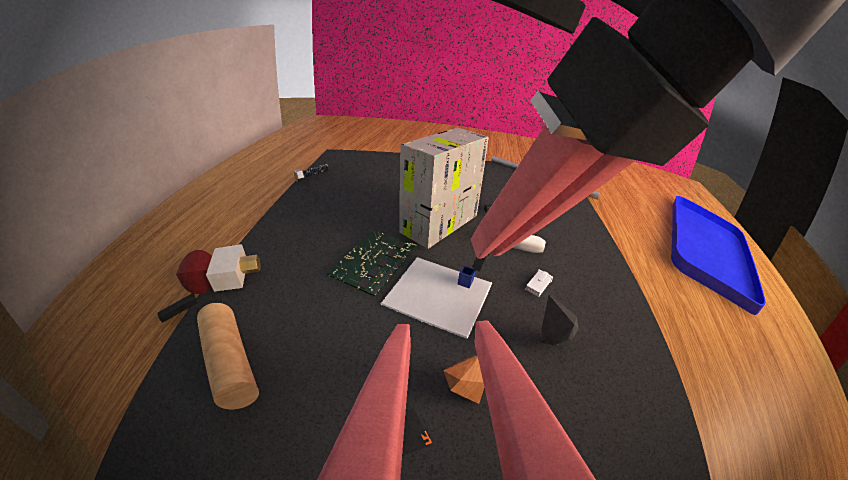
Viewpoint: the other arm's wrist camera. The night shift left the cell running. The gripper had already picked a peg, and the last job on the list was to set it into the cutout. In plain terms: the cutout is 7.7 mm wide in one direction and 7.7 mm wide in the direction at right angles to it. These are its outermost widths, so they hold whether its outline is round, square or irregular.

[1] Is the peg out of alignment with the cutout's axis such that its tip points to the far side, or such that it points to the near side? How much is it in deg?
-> Hard to tell from this view: somewhere between 9 degrees to the near side and 20 degrees to the far side. I'd look again from closer, or from another side.
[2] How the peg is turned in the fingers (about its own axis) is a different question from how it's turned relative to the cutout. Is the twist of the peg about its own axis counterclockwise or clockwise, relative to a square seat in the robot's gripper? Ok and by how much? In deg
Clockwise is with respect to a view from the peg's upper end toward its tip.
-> Hard to tell from this view: probably between 12 degrees counterclockwise and 50 degrees counterclockwise. A closer look or another angle would help.
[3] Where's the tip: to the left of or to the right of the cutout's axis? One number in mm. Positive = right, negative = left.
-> 7.1
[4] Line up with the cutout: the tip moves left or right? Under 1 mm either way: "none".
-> Left
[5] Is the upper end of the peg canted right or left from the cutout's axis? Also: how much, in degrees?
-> Right, 9 degrees
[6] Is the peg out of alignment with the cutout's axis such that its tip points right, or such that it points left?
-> Left
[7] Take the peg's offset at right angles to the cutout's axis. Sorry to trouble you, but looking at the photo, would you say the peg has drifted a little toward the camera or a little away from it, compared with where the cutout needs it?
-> away
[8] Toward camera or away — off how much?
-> 4.2 mm away from the camera.
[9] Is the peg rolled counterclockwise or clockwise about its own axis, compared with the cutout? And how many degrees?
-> Hard to tell from this view: probably between 42 degrees clockwise and 4 degrees clockwise. A closer look or another angle would help.
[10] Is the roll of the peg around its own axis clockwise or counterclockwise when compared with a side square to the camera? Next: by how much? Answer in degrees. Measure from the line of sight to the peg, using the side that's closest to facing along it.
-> Unclear from this view: somewhere between 31 degrees clockwise and 6 degrees counterclockwise. I'd look again from closer, or from another side.
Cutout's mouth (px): (467, 271)
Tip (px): (477, 267)
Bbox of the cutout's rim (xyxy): [461, 266, 473, 275]
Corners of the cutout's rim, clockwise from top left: (464, 266), (473, 269), (470, 275), (461, 272)
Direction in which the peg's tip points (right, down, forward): [-0.20, 0.77, 0.61]
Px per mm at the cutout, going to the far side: 0.9
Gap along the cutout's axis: 2.1 mm
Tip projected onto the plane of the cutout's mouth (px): (477, 269)
